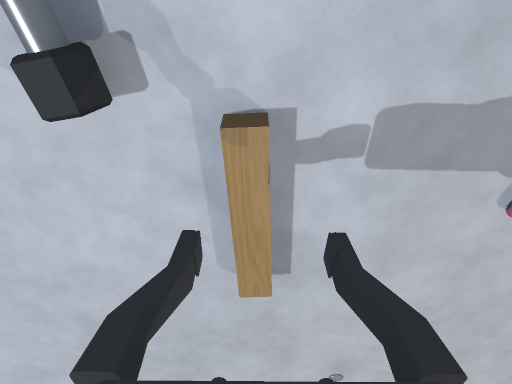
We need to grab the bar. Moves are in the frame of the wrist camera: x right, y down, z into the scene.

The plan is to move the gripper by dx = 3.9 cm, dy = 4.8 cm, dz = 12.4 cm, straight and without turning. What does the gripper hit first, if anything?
The bar
